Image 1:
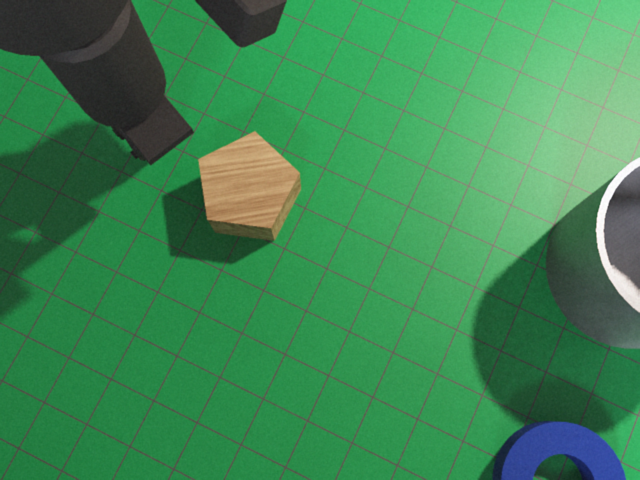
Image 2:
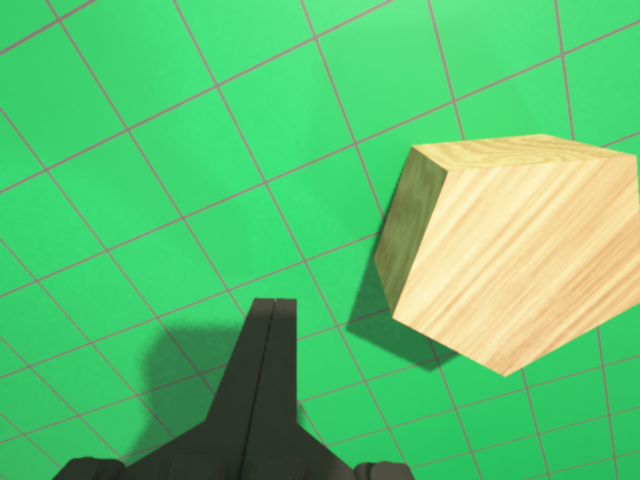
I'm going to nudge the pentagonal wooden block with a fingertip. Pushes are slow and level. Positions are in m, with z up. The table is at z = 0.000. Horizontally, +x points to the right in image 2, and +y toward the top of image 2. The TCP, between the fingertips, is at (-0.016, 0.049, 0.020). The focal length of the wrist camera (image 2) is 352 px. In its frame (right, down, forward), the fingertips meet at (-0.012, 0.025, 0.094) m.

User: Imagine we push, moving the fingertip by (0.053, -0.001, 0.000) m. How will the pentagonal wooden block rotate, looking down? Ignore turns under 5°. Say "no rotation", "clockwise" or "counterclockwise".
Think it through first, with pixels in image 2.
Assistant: The push goes from (276, 331) to (475, 334).
In image 2, it goes mostly right.
The center of mass is at (491, 244). Projected to the push's height, it's at (501, 253).
The push's line passes below the center of mass.
Pushing right, below the center of mass, turns it counterclockwise.
Answer: counterclockwise

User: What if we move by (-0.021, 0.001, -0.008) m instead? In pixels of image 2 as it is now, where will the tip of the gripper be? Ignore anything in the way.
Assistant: (206, 311)

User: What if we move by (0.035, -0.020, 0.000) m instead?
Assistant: (400, 386)
